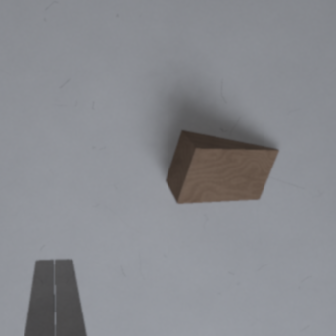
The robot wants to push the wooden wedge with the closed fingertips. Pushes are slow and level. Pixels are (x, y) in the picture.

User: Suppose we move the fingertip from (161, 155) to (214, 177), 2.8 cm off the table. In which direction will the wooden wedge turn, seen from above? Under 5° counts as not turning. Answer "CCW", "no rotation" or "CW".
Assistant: no rotation
